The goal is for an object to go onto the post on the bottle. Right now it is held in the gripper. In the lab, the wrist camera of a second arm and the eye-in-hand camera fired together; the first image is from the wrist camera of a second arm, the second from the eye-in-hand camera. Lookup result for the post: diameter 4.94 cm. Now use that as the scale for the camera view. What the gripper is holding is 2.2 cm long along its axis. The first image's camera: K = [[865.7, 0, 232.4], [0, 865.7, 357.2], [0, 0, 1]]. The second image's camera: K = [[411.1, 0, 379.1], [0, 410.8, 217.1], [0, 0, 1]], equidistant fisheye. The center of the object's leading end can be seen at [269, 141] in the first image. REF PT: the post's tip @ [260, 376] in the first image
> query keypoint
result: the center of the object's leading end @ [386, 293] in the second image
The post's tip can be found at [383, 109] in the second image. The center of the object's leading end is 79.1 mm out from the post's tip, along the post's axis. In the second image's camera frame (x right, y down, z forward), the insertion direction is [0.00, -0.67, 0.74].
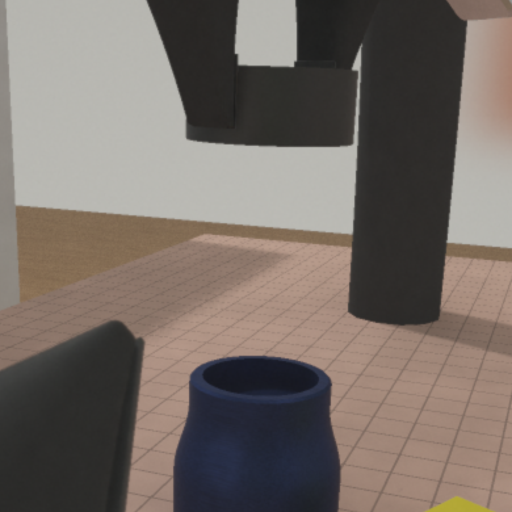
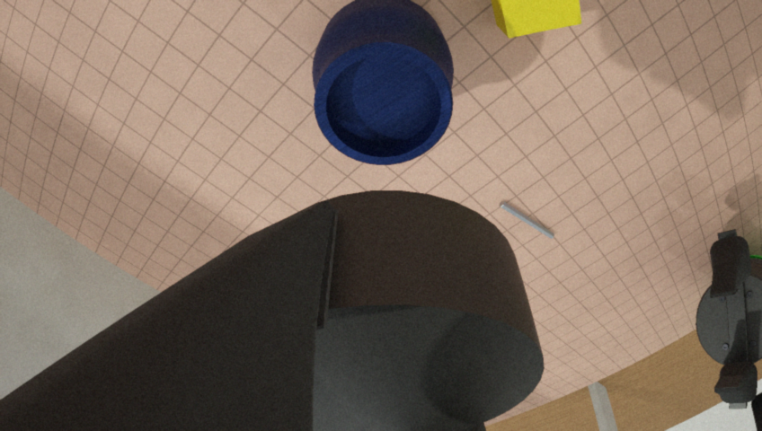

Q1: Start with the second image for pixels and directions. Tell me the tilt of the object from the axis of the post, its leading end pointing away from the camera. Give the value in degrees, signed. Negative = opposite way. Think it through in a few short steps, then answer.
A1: Leading end at [386, 293]
20 mm back along its center line: [387, 383]
If it were straight, that would be at [387, 384]
The difference has a component of 0.2 px closer to the camera
At about 2.36 px/mm, that's 0.2 / 2.36 = 0.1 mm
Its tail end leans asin(0.1 / 20) = 0° that way
Answer: 0
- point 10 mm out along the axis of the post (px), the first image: [261, 348]
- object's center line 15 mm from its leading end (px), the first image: [271, 92]
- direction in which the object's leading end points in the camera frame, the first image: [-0.03, 0.95, 0.30]
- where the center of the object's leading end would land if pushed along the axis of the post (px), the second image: [383, 110]
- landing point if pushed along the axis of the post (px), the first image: [260, 376]

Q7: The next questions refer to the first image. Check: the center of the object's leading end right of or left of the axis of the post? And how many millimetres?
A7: 0.2 mm left
